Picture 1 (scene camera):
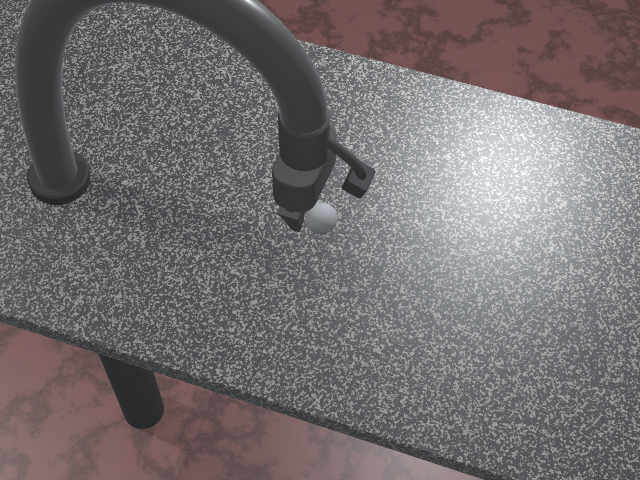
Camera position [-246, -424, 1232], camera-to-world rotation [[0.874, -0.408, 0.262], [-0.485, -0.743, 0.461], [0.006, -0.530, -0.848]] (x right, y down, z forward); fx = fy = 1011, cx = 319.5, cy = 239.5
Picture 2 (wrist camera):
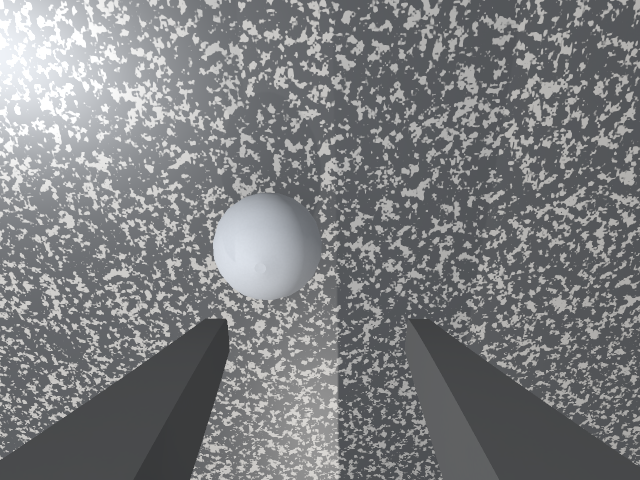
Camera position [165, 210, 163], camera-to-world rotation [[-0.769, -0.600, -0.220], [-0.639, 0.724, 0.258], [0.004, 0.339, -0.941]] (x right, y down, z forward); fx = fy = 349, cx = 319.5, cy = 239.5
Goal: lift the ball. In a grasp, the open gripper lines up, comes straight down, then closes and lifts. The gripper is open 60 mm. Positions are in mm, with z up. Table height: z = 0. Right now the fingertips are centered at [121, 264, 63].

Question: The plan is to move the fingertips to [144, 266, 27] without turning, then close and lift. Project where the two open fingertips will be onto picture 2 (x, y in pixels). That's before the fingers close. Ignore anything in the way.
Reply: [202, 256] and [344, 256]

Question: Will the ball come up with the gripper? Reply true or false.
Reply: true

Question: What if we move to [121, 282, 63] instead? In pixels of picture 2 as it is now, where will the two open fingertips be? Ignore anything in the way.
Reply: [199, 366] and [370, 366]

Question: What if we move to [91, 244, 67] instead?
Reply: [335, 349] and [516, 350]

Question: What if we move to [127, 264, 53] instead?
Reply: [220, 308] and [387, 309]
